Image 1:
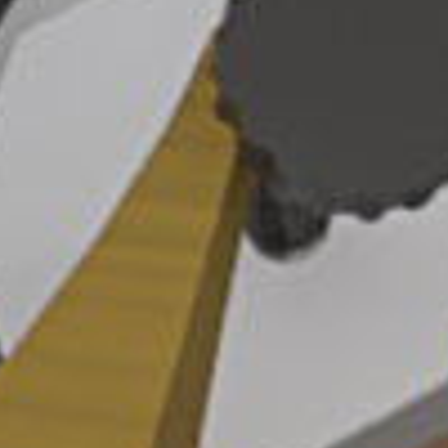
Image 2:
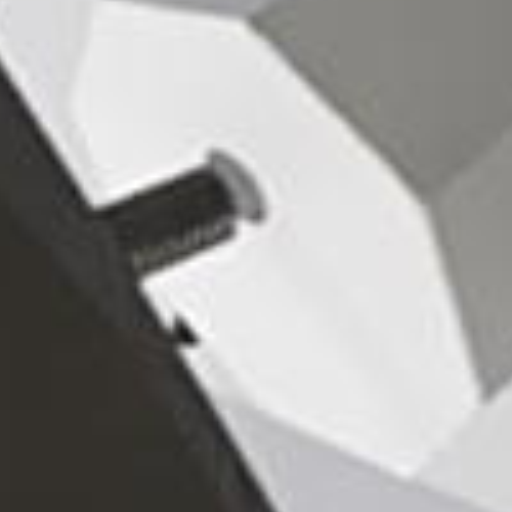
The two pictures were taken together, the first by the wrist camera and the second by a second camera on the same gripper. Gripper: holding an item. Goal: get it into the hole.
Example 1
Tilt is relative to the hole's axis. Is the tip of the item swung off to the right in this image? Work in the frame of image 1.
No.
